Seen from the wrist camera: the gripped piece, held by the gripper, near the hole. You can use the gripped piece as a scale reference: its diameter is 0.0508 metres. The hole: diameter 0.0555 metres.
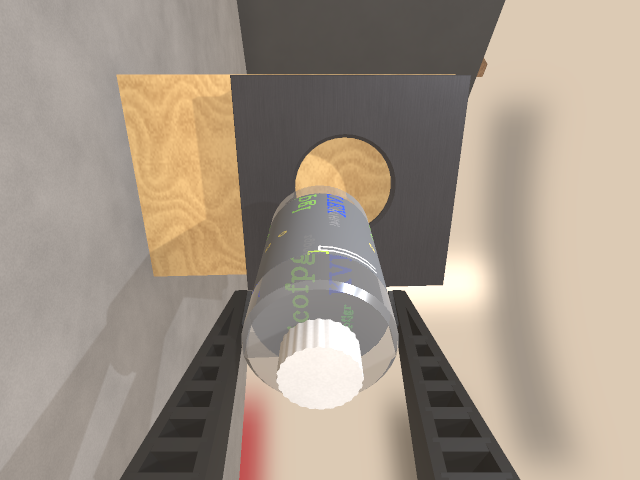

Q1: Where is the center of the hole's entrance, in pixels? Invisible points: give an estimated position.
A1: (343, 188)
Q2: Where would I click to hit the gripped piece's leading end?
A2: (320, 230)
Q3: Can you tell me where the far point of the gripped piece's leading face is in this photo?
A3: (331, 267)
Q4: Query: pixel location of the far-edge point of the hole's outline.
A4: (355, 231)
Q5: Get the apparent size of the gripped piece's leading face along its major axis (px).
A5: 89
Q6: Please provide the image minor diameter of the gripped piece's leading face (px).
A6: 80
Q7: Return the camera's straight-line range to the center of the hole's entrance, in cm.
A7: 21.7 cm
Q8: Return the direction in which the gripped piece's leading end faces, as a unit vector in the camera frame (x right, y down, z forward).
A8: [0.00, -0.46, 0.89]
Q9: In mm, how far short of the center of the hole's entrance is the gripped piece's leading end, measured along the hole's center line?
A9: 23.9 mm
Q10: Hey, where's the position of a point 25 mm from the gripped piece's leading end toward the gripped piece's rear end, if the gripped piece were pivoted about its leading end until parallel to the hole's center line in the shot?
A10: (322, 249)
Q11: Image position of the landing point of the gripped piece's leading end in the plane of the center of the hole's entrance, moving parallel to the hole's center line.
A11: (317, 216)
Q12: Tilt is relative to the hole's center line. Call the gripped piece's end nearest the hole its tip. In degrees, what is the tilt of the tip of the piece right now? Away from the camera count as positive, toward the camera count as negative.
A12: -5°
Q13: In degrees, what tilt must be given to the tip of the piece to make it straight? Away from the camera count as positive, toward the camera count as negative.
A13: +5°
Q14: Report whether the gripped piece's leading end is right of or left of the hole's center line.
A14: left
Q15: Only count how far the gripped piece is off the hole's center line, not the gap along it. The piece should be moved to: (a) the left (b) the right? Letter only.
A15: b
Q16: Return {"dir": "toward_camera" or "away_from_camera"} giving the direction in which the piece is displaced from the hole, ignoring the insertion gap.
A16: {"dir": "away_from_camera"}
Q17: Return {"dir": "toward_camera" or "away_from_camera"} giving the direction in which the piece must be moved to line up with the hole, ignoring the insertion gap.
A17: {"dir": "toward_camera"}
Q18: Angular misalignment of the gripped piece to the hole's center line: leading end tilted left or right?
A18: right
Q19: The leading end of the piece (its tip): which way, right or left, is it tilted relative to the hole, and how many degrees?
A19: Right, 4°
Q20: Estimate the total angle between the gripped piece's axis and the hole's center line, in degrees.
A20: 6
